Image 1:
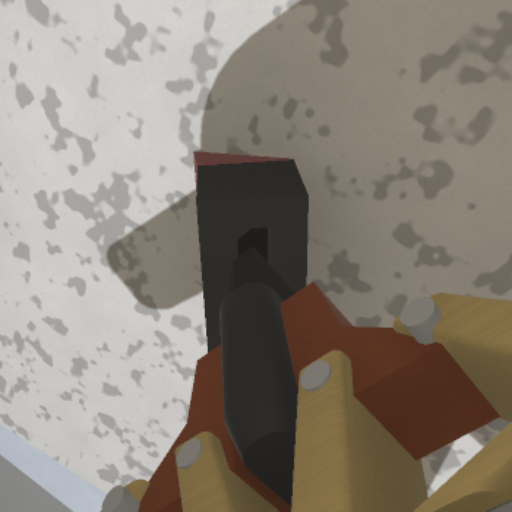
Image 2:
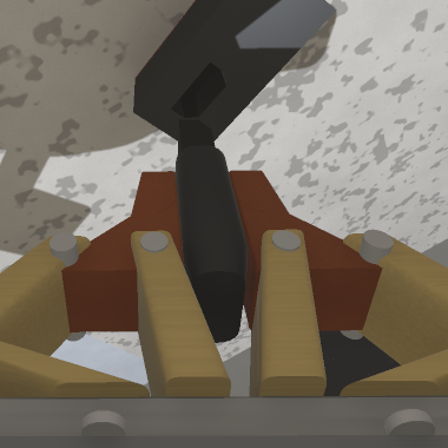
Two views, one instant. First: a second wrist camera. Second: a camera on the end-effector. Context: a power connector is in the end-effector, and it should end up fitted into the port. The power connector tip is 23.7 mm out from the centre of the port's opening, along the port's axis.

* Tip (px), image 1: (263, 286)
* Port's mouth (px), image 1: (255, 261)
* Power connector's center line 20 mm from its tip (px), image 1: (273, 342)
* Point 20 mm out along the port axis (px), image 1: (262, 304)
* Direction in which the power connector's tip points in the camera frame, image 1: [0.00, -0.47, 0.88]
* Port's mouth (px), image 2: (201, 94)
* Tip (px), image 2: (193, 150)
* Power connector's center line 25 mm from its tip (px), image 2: (202, 210)
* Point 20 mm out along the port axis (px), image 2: (209, 125)
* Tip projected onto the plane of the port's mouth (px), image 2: (186, 110)
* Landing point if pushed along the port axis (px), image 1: (255, 237)
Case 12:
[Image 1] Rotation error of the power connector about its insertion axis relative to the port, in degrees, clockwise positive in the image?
-37
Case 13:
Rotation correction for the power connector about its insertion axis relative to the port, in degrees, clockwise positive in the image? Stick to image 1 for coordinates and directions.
+37
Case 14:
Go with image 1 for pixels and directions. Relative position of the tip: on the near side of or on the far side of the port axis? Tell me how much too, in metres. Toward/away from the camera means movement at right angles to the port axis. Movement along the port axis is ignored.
0.0068 m to the near side
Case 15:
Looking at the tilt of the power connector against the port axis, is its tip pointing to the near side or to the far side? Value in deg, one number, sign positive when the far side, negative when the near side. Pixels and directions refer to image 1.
1
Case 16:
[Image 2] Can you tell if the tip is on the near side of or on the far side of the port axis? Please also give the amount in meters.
0.0043 m to the far side
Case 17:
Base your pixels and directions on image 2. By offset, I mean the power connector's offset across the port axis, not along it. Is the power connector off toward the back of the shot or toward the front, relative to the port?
Toward the back
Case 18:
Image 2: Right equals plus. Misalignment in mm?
-5.3 mm
